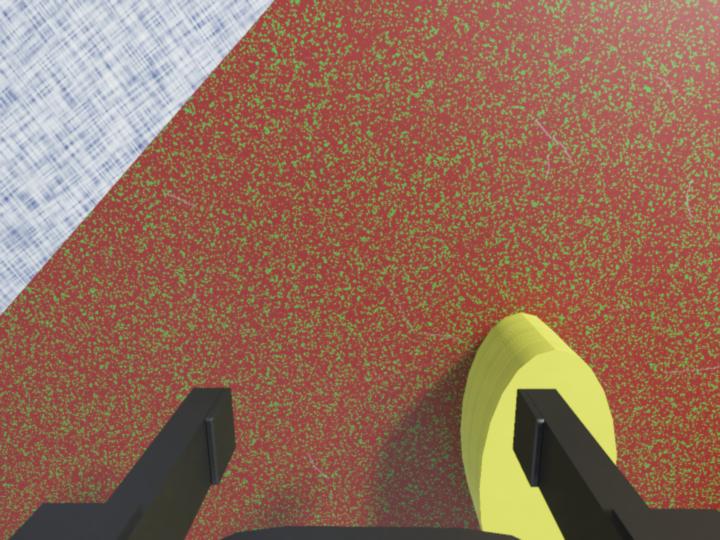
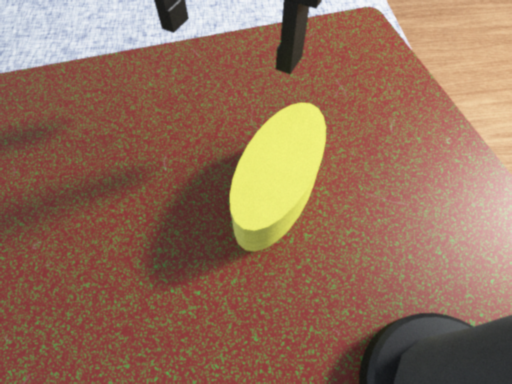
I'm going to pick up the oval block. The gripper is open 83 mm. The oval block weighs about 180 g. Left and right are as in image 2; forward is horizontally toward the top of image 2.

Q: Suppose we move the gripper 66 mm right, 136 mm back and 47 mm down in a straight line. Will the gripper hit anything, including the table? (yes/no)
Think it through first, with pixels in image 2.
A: Path of the gripper's tip: [229, 42] to [328, 245]
Height above the table: 76 mm to 29 mm
After 120 mm, a finger hits the oval block at [253, 156].
Answer: yes
